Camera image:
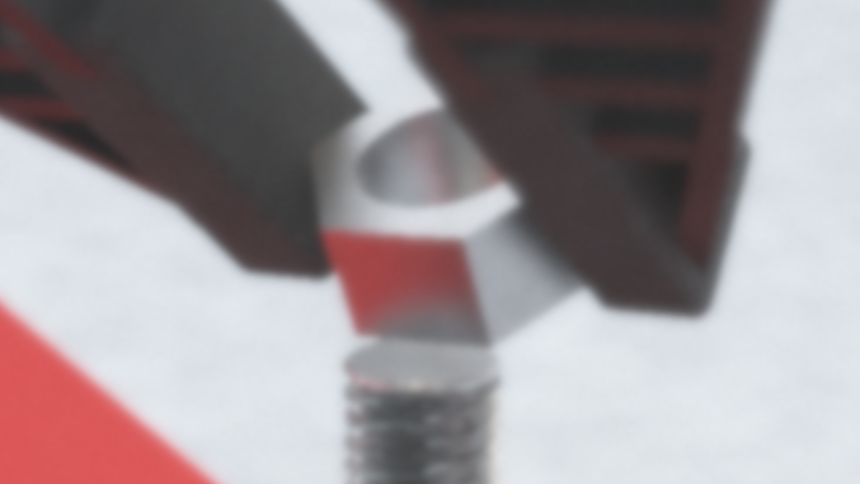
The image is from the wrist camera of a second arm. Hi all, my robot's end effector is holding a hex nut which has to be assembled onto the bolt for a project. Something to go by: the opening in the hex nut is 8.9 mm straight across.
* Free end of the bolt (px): x=422, y=358
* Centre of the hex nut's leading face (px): x=474, y=266
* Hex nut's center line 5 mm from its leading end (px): x=452, y=184
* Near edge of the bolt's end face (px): x=421, y=383
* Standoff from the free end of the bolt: 3.5 mm
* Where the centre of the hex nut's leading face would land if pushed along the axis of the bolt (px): x=473, y=332
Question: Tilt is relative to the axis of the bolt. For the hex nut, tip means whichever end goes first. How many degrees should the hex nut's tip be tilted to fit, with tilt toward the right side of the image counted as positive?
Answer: -13°
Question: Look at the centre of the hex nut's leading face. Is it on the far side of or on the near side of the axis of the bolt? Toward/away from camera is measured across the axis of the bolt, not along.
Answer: Far side
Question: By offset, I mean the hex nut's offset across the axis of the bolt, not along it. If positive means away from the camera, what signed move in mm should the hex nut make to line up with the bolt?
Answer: -4.2 mm
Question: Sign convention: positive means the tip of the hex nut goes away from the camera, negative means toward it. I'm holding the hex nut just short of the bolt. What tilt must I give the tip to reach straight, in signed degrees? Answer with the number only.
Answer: -20
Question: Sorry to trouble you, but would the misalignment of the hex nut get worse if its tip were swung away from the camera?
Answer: Yes
